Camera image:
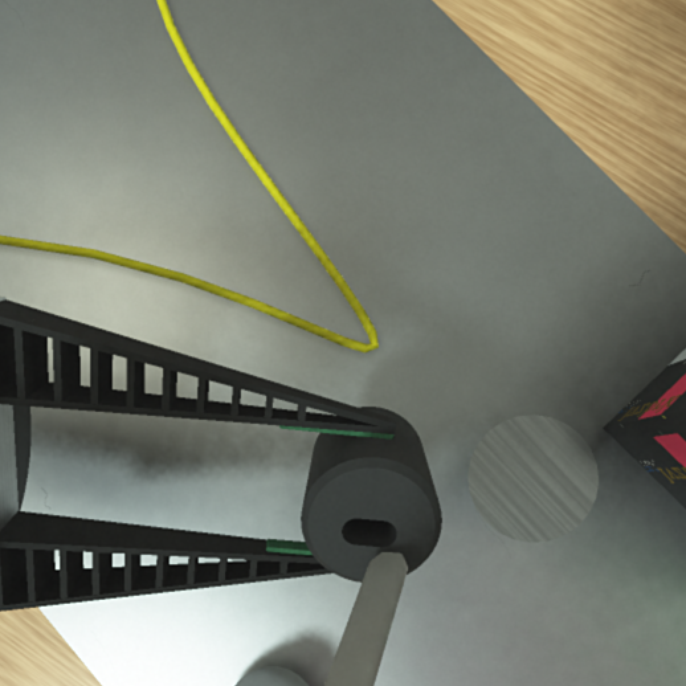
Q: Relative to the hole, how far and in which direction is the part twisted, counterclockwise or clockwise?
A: It's twisted 14° counterclockwise.
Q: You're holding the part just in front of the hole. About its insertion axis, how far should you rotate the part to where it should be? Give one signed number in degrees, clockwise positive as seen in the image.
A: +14°
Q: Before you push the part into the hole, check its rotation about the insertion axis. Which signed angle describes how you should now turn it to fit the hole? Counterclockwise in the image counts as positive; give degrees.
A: -14°
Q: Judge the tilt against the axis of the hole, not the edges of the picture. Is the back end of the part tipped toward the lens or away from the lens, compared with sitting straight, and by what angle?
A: Away from the lens, 12°
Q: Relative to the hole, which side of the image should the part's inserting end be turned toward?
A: Left
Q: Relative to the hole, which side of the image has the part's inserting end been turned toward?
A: Right
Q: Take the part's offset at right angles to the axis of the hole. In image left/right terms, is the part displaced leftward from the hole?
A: No
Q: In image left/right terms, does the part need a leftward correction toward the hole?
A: Yes
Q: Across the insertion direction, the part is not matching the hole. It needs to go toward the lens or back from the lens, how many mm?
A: Toward the lens, 5.5 mm.
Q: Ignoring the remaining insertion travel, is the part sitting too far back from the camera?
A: Yes.
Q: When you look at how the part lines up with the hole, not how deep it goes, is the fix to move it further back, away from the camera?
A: No
